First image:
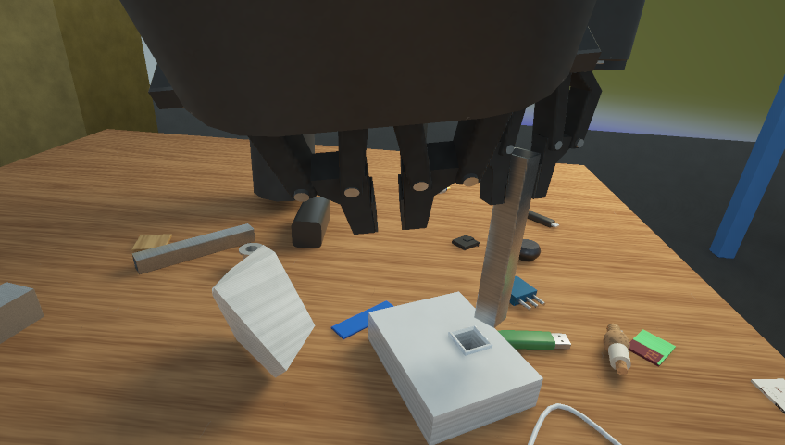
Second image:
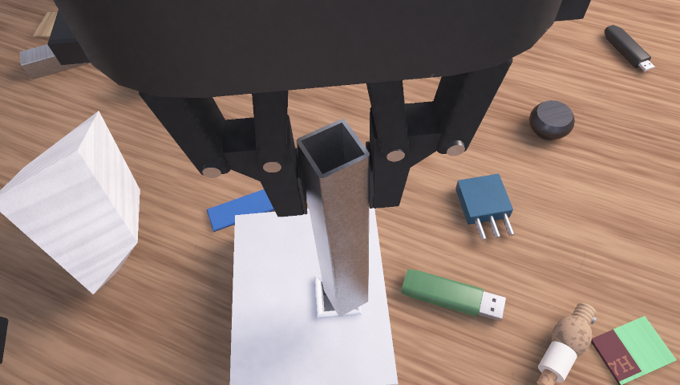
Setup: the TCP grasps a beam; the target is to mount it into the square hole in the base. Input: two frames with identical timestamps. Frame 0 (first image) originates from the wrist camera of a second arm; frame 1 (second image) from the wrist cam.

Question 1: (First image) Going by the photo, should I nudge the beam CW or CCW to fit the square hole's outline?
Nudge it 23.9° CW.

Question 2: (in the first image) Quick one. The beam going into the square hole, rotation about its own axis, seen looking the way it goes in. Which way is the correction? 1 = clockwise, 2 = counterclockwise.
1

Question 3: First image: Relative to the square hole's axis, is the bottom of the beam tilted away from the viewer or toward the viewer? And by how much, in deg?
0.0°

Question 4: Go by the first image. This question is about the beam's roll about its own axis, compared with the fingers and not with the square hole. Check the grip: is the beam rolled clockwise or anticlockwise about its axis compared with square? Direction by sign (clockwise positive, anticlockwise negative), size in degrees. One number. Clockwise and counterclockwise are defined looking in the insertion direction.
-23.9

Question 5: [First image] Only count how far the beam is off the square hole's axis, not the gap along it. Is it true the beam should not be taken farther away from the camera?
No

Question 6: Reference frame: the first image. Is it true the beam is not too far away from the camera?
Yes
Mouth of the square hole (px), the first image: (470, 337)
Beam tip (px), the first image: (490, 317)
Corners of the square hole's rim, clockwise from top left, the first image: (454, 333), (473, 327), (486, 342), (466, 348)
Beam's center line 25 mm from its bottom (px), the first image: (496, 283)
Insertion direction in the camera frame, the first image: [-0.06, 0.90, 0.44]
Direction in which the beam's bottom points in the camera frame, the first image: [-0.06, 0.90, 0.44]
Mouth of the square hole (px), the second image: (337, 293)
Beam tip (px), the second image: (346, 294)
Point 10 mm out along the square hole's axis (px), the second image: (336, 285)
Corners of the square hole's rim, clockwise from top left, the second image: (320, 280), (351, 277), (354, 307), (322, 310)
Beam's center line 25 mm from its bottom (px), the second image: (343, 271)
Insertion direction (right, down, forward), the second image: [0.04, 0.52, 0.85]
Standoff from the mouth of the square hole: 23.3 mm
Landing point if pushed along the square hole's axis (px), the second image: (347, 313)
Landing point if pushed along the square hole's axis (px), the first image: (484, 346)
